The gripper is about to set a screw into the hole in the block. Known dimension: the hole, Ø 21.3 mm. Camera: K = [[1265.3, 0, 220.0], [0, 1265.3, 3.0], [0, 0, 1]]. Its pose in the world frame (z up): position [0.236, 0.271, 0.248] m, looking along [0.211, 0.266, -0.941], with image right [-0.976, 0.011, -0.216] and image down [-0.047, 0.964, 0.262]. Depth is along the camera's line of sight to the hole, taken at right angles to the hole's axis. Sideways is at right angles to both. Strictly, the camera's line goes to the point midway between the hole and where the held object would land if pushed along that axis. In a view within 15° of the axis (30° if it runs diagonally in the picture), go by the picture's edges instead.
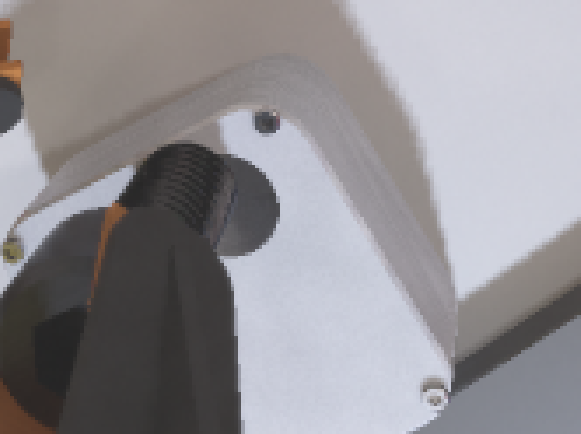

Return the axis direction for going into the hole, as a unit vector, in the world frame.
[0.00, 0.00, -1.00]
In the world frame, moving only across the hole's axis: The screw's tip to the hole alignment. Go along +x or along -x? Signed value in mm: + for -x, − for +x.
6.9
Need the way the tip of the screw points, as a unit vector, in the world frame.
[0.00, 0.00, -1.00]
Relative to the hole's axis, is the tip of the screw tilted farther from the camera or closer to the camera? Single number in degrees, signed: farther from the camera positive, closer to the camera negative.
0
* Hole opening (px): [224, 205]
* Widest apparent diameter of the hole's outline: 112 px
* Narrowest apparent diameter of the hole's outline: 100 px
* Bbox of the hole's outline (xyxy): [170, 153, 279, 256]
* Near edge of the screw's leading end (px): [209, 149]
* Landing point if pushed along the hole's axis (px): [188, 187]
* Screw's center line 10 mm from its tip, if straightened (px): [175, 209]
